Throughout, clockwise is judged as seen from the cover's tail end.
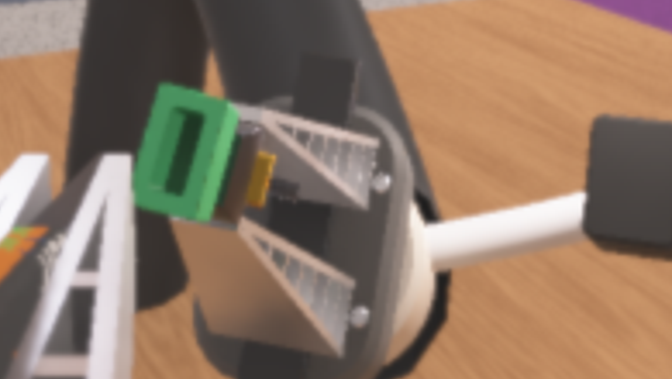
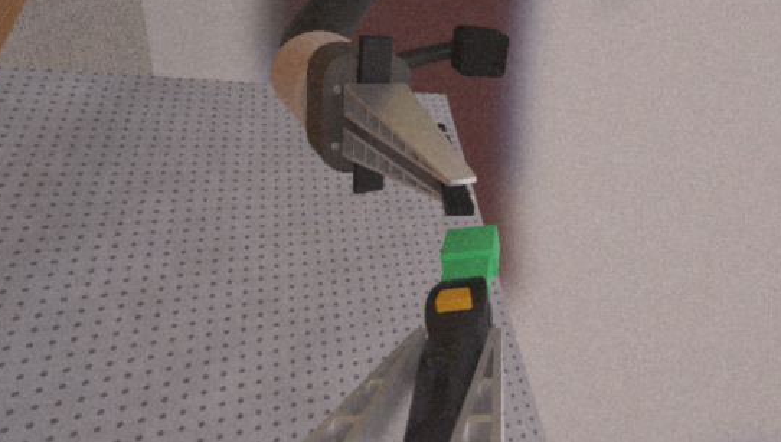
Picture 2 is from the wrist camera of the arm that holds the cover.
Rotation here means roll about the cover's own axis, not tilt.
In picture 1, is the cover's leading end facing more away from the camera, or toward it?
toward
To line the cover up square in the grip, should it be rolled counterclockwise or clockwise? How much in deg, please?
4 degrees clockwise
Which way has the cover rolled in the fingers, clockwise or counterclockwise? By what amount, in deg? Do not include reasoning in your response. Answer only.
4 degrees counterclockwise
